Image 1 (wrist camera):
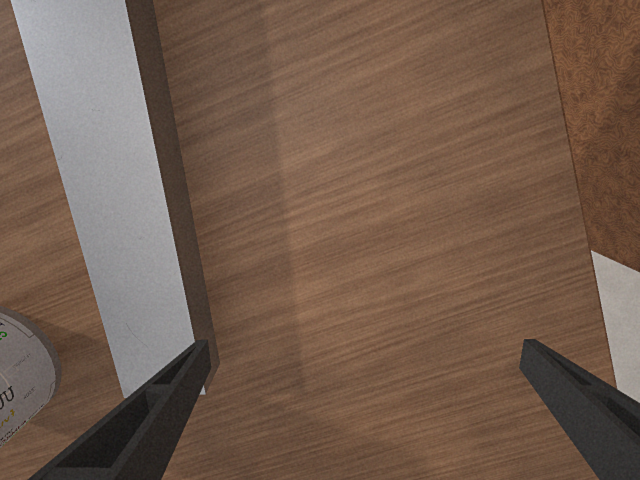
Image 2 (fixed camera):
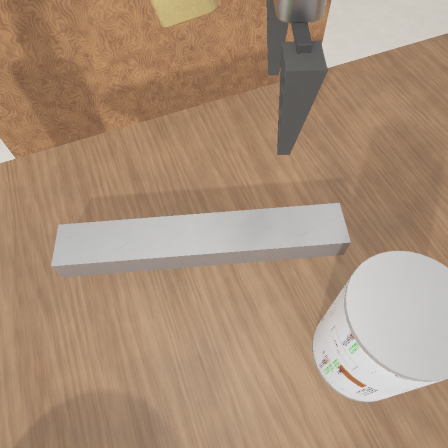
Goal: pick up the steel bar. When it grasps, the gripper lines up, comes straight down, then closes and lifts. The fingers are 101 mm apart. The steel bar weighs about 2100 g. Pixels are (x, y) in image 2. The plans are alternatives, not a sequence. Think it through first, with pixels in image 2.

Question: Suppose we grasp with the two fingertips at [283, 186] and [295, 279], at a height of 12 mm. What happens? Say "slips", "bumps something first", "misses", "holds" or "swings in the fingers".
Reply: Way in: clear.
The fingers overlap it by 13 mm from their tips.
Width at the pads: 43 mm
Once gripped, the pads press on it about 5° from head-on.
Weight: about 2100 g
Center of mass: [201, 239], 82 mm horizontally from the middle of where it's gripped
That's more twist than the pads can resist.
Answer: swings in the fingers

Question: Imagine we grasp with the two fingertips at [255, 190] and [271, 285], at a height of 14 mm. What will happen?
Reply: Way in: clear.
The fingers overlap it by 11 mm from their tips.
Width at the pads: 42 mm
Once gripped, the pads press on it head-on.
Weight: about 2100 g
Center of mass: [201, 239], 57 mm horizontally from the middle of where it's gripped
That's more twist than the pads can resist.
Answer: It swings in the fingers, since they grip too far from its center of mass.
